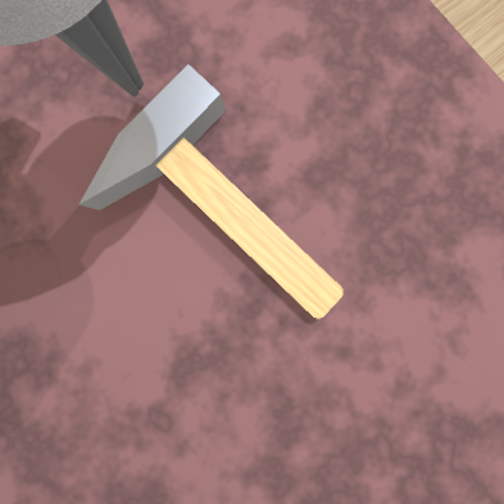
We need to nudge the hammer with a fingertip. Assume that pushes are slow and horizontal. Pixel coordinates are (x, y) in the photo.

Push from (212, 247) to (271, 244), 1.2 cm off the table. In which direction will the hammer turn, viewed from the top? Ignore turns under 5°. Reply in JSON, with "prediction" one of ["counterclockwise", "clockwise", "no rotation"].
{"prediction": "counterclockwise"}
